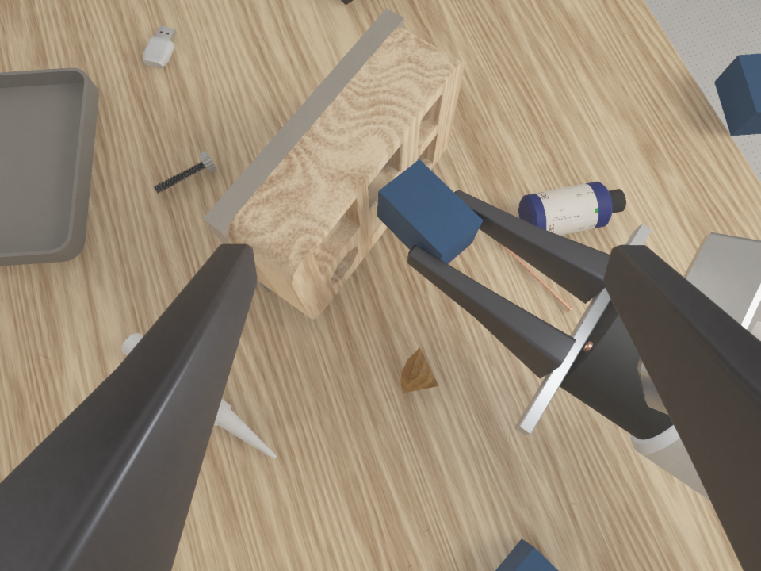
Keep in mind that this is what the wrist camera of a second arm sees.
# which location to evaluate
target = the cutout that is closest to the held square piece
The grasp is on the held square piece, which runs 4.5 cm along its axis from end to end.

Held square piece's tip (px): (397, 188)
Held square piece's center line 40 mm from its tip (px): (451, 242)
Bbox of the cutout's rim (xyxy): [368, 144, 401, 210]
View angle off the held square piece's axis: 71°
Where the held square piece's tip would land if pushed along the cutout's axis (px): (384, 180)
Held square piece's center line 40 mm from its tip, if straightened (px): (462, 230)
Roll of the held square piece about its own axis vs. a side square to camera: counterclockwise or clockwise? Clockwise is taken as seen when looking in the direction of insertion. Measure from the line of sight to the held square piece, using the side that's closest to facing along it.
Clockwise
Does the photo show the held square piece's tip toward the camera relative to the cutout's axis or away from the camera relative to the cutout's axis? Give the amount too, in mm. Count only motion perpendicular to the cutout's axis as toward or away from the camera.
Away, 1 mm
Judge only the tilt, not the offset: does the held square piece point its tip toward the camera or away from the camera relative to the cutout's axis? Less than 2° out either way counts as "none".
Away
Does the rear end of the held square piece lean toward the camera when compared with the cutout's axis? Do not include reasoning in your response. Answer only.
Yes
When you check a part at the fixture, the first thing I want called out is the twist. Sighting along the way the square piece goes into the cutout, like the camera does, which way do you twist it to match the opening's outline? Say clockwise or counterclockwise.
counterclockwise
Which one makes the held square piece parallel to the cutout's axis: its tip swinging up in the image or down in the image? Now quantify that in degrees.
Down, 12°
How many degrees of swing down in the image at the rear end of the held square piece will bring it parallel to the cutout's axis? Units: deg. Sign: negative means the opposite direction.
-12
